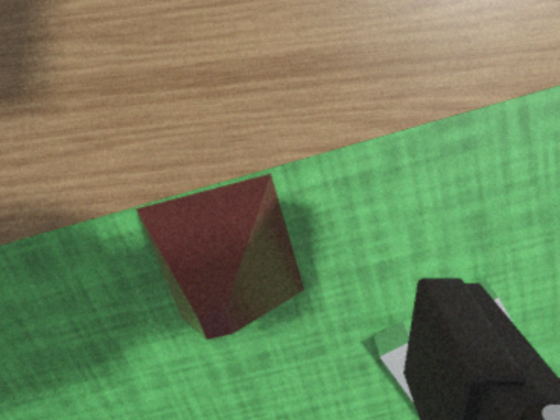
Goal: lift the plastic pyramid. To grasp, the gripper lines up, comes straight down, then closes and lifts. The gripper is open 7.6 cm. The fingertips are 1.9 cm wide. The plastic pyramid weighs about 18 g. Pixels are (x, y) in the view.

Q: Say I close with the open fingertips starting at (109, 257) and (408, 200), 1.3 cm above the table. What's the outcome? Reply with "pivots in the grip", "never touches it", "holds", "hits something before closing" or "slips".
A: holds
